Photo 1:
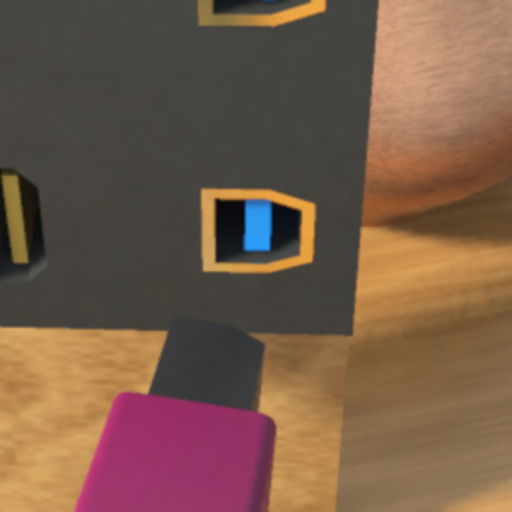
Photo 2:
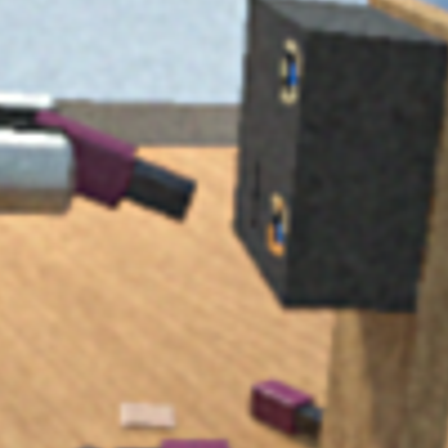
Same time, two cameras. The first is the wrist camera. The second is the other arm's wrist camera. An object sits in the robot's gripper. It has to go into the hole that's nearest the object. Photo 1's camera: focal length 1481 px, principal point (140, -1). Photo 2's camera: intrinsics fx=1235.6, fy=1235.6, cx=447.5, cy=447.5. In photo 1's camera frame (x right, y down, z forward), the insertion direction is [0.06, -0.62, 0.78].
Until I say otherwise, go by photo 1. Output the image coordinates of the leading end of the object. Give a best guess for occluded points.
(216, 365)

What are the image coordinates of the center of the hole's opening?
(257, 231)

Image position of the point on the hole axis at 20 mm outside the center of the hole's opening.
(257, 423)

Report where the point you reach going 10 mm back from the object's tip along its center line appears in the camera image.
(196, 443)

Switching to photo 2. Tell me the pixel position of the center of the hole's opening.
(278, 226)

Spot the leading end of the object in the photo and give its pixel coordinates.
(189, 204)

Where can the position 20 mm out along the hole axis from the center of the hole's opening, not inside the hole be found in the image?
(172, 221)

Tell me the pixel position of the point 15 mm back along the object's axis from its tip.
(112, 173)

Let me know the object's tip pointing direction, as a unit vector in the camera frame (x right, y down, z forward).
[0.88, 0.32, 0.36]

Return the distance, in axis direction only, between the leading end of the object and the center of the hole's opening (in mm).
16.5

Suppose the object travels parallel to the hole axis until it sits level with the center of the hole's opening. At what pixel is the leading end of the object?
(275, 209)

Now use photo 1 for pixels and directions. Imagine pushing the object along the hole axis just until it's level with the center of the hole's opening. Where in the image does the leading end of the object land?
(220, 211)

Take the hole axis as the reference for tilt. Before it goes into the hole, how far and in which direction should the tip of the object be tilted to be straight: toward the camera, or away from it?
18° toward the camera

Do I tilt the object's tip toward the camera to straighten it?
Yes.

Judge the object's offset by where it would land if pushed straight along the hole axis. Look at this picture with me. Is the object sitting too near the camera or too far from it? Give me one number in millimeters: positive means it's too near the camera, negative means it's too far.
+2.5 mm

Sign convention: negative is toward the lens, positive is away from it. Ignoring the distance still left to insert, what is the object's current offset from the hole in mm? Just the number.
-2.5

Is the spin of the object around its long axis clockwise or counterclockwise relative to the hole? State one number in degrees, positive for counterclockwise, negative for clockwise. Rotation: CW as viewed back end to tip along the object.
-3

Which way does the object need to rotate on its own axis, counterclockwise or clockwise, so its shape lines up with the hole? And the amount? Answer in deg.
3 degrees counterclockwise

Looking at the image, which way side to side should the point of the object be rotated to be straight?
Left

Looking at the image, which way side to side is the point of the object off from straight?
Right
